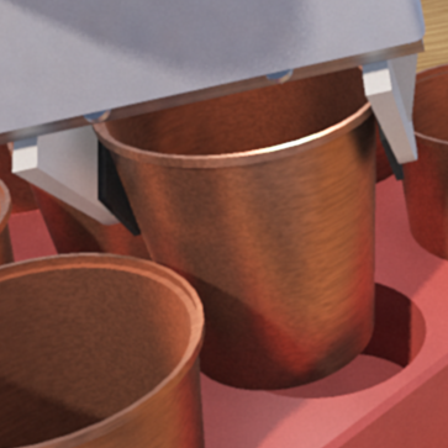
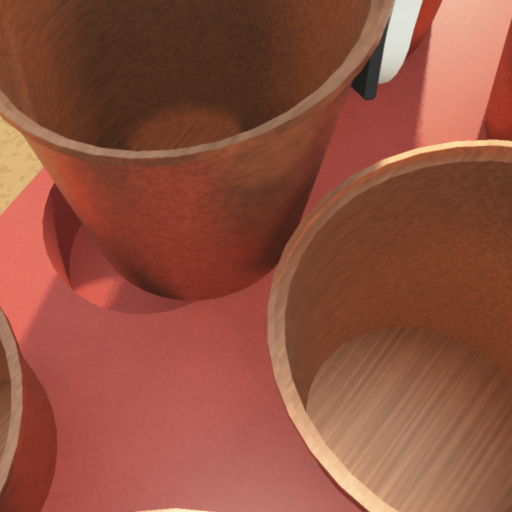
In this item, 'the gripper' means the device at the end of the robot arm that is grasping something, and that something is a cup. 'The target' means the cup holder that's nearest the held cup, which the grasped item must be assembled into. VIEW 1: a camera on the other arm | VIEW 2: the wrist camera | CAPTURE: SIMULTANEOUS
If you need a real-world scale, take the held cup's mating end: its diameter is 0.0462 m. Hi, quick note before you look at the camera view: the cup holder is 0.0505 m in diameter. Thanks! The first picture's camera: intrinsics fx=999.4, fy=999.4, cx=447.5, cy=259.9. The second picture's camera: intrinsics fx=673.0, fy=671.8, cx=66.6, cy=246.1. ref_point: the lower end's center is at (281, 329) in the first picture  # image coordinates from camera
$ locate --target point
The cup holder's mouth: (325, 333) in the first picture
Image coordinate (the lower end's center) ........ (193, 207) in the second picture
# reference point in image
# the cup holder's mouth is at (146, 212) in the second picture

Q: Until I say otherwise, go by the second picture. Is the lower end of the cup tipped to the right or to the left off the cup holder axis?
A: left

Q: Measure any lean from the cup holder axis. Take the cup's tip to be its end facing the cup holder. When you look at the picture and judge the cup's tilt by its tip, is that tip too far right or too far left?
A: The tip is too far left.
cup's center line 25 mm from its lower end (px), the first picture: (266, 245)
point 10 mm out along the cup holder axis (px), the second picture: (139, 190)
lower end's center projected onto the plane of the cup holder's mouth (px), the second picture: (193, 209)

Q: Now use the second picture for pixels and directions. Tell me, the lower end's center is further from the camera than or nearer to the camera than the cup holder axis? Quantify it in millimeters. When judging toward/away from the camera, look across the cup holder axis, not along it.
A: 2.4 mm nearer

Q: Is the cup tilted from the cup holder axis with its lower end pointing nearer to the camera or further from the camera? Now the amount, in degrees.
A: 1° nearer

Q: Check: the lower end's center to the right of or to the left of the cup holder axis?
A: right
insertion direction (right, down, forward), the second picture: [0.25, 0.43, 0.87]
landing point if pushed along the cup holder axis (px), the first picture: (282, 332)
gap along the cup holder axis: 1.1 mm
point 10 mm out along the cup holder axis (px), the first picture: (321, 299)
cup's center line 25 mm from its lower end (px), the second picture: (184, 142)
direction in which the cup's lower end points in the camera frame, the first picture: [0.05, 0.83, 0.56]
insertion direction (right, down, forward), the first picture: [0.02, 0.85, 0.53]
